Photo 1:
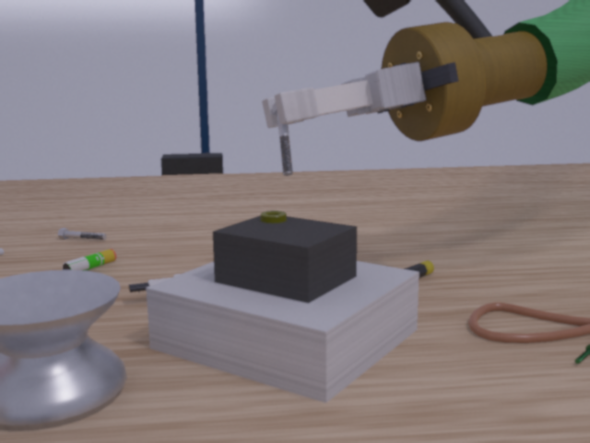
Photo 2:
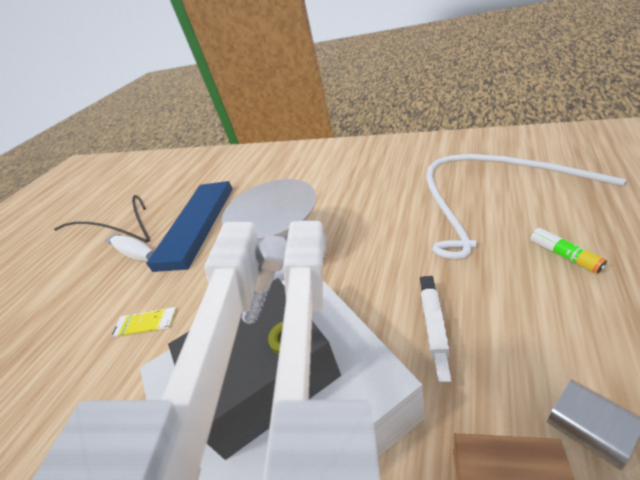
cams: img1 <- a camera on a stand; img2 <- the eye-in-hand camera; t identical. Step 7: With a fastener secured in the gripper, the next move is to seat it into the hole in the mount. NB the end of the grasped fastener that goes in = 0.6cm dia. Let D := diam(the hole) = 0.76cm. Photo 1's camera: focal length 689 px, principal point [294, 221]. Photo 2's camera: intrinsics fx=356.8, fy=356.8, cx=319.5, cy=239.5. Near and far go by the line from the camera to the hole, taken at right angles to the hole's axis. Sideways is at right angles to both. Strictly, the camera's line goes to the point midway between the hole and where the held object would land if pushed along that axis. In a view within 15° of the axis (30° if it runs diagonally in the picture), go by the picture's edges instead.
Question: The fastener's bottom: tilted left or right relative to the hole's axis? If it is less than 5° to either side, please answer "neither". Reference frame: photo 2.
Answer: Left

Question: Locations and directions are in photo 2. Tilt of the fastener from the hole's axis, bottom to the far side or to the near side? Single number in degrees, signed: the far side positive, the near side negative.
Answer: 24

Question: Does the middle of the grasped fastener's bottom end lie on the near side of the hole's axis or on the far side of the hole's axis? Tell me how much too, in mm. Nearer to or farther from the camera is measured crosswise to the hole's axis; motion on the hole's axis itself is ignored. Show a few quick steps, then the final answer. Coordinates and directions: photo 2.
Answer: Photo 2: bottom at [249, 316], hole at [284, 334]
Photo 1: bottom at [288, 174], hole at [273, 213]
Let g be the gap along the axis, d the offset away from photo 2's camera, and s the offset to the right in photo 2
s ≈ -9.0 mm
In photo 2 it looks 12.3 mm out along the axis: 0.63 g + 0.78 d + 0.03 s = 12.3
In photo 1 it looks 22.0 mm out along the axis: 0.97 g - 0.18 d + 0.14 s = 22.0
Solving: g = 23.5 mm, d = -2.8 mm
Answer: 2.8 mm to the near side
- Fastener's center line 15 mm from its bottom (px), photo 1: [285, 150]
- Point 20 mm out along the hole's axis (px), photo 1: [272, 179]
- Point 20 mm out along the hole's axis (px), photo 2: [270, 306]
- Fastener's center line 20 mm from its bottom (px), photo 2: [259, 289]
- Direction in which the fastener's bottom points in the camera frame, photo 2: [-0.31, 0.62, 0.72]
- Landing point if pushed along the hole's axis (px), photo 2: [268, 349]
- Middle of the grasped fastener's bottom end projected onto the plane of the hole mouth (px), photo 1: [288, 214]
